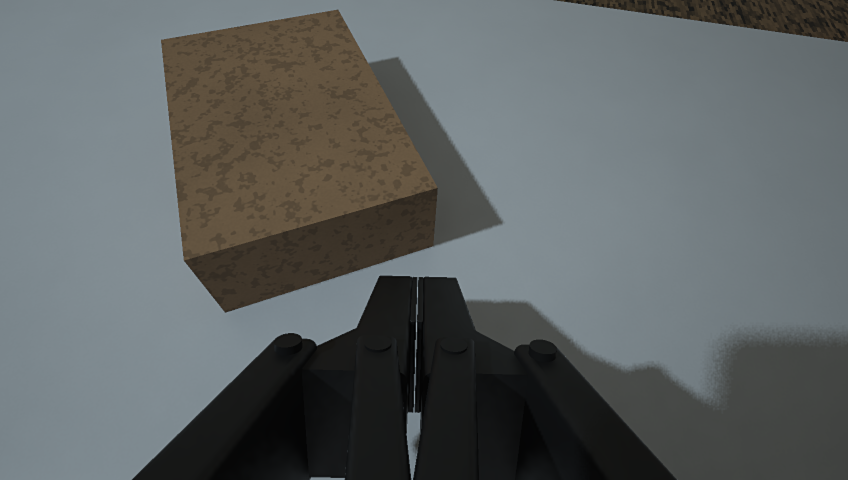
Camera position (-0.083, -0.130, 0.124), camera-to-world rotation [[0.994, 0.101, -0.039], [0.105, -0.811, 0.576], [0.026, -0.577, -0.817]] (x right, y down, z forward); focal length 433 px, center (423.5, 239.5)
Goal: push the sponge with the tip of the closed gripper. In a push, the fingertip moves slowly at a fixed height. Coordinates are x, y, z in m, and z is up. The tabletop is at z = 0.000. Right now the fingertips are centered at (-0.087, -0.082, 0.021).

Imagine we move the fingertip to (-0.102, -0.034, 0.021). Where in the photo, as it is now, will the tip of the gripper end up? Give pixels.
(386, 176)

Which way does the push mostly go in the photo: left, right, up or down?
up

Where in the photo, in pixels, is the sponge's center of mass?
(290, 137)

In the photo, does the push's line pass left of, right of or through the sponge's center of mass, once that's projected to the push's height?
Right of it

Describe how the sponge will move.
It slides, and turns counterclockwise by about 10° (seen from above).
